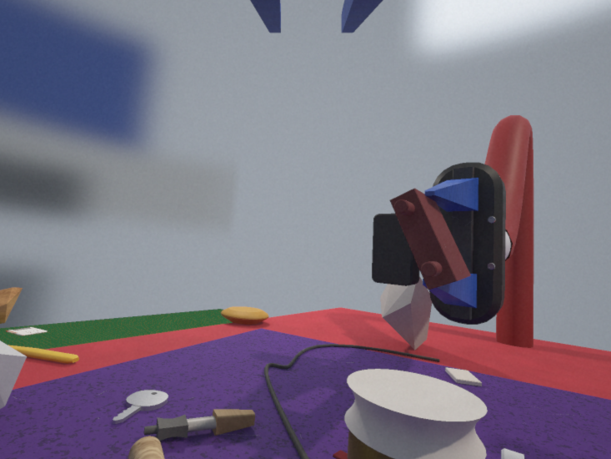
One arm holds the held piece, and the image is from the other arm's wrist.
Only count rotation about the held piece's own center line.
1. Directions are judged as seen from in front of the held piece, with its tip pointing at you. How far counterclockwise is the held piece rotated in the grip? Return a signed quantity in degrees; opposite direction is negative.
24

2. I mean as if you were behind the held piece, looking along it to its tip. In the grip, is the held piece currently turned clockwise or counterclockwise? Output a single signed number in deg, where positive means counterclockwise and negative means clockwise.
-24

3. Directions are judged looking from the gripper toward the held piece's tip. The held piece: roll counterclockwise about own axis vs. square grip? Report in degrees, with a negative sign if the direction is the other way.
-24
